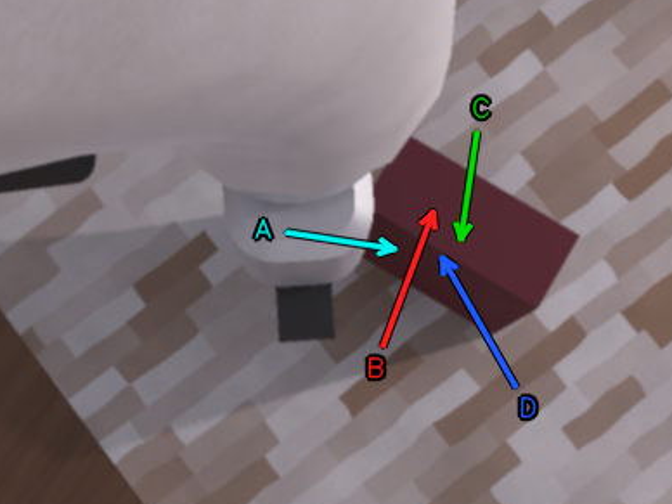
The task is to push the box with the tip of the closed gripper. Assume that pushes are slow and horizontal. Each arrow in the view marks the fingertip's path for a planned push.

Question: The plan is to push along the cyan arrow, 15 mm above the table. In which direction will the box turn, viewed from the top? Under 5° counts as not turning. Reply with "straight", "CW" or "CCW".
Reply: straight
